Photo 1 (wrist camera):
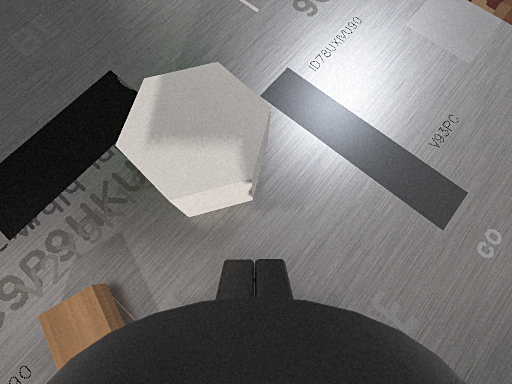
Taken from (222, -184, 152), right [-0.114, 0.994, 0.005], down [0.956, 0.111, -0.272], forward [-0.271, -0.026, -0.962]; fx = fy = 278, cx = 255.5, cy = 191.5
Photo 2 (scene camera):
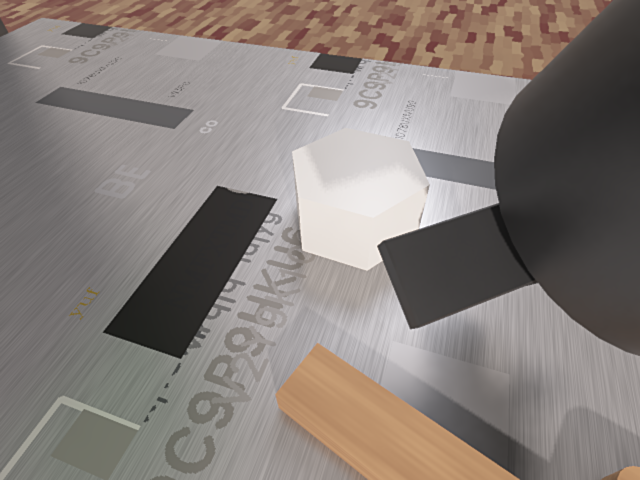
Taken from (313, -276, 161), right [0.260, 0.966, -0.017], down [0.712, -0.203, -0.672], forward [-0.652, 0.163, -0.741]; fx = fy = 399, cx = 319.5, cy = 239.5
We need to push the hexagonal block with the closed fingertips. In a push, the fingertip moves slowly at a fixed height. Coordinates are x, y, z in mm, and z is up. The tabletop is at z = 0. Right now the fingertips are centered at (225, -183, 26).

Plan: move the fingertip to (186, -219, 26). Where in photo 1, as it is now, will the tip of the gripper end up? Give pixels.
(188, 184)

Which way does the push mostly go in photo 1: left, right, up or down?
up

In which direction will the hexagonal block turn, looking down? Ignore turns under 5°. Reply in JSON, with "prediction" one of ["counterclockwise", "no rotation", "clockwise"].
{"prediction": "clockwise"}
